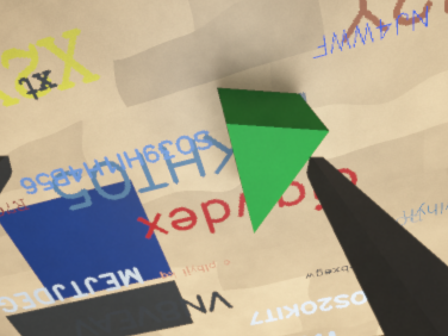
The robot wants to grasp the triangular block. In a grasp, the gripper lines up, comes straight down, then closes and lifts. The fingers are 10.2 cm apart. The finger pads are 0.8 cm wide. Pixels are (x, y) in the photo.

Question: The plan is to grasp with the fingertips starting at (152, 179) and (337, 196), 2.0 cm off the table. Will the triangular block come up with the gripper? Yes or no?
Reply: Yes
